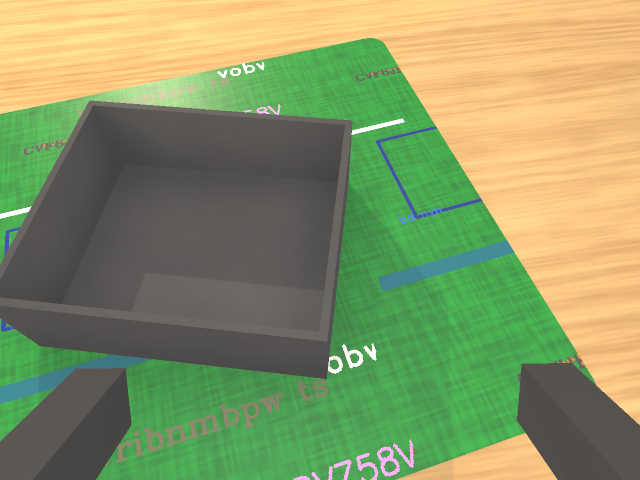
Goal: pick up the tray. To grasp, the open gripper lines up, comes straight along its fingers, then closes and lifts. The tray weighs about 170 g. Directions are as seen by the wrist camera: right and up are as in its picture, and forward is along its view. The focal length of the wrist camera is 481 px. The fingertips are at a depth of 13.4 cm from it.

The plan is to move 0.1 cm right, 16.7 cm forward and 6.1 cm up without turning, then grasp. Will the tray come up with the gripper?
Yes
